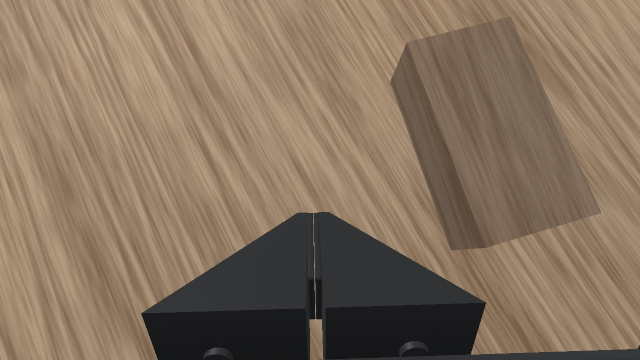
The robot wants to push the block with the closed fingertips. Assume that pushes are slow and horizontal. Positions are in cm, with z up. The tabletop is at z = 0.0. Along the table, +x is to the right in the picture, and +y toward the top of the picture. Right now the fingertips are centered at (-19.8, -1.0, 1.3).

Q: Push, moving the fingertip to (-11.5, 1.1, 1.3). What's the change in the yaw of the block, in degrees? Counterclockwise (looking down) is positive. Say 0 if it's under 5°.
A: 59
